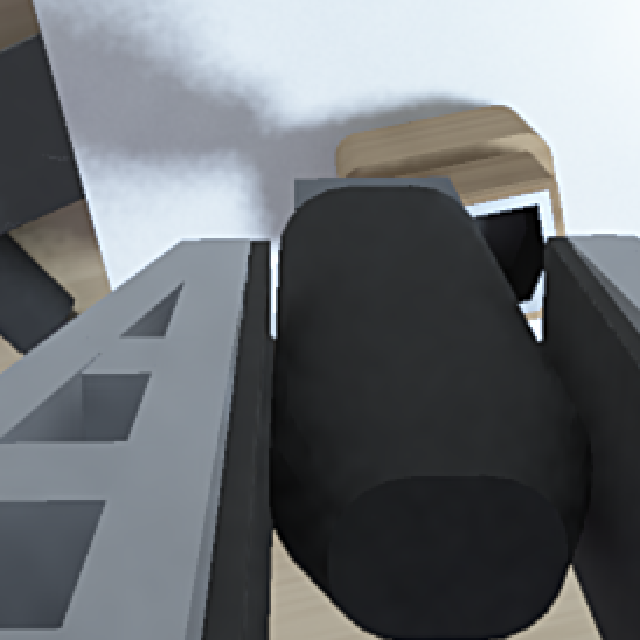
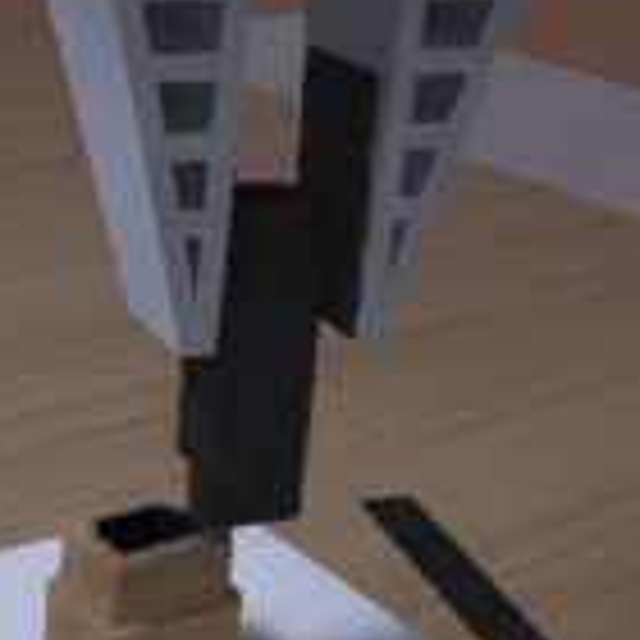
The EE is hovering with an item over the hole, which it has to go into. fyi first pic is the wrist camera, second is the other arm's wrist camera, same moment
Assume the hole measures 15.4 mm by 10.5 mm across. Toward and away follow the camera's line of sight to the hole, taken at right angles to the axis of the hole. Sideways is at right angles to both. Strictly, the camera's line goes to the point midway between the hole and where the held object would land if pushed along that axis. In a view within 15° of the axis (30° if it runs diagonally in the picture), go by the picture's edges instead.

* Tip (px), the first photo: [371, 225]
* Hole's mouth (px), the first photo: [472, 264]
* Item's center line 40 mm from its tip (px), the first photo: [429, 480]
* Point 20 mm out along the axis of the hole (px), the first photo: [517, 361]
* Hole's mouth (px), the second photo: [147, 527]
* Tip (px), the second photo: [236, 511]
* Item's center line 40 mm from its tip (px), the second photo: [258, 238]
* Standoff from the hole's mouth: 4 mm
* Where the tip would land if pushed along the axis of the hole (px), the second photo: [234, 535]
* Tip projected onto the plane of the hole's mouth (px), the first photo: [368, 211]
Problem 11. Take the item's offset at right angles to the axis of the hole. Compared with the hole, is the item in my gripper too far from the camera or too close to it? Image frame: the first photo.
It's too close to the camera.
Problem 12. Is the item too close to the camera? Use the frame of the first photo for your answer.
Yes.
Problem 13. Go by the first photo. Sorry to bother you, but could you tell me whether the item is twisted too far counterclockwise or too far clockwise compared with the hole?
Clockwise
